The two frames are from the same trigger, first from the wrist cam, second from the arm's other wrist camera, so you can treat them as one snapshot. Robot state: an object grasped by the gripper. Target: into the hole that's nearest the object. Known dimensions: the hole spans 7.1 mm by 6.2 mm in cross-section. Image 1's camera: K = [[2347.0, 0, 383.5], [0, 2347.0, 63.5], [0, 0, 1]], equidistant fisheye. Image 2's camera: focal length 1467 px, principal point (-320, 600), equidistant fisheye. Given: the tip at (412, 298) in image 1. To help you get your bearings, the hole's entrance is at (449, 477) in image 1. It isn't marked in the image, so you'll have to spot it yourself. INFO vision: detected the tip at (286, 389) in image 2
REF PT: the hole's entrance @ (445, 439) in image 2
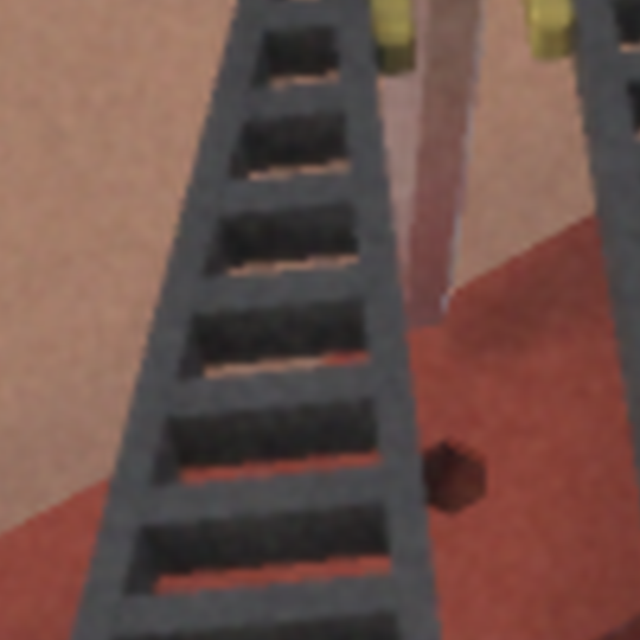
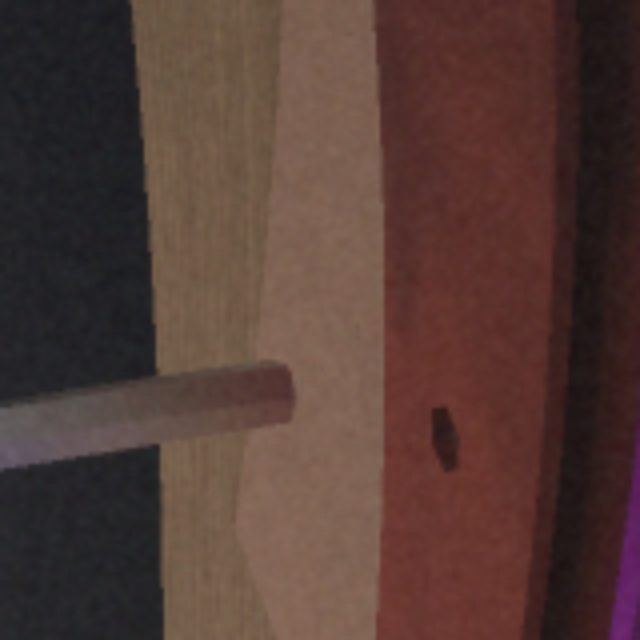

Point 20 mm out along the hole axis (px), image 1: (446, 376)
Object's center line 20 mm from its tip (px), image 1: (423, 177)
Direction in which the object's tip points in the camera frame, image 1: [-0.03, 0.53, 0.85]
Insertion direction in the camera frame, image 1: [0.04, 0.53, 0.84]
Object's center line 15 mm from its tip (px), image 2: (145, 411)
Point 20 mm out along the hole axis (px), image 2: (256, 475)
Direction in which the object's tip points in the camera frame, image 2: [0.98, -0.17, -0.06]
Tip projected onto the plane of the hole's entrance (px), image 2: (403, 368)
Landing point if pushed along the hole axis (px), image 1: (416, 367)
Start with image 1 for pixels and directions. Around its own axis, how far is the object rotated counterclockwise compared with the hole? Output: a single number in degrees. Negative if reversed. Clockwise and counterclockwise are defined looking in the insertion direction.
-16
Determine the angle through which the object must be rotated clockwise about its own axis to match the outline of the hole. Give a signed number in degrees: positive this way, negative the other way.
-16
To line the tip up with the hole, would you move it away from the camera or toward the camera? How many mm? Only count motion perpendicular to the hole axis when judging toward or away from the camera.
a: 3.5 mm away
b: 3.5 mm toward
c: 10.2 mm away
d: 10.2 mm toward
d
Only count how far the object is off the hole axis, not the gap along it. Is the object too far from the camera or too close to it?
Too far from the camera, by 10.2 mm.
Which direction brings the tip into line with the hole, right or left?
Right
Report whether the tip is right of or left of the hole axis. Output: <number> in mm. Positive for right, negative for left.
-2.4
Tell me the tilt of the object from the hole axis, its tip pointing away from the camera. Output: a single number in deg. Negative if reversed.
1
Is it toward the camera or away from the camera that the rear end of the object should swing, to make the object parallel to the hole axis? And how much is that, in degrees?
1 deg away
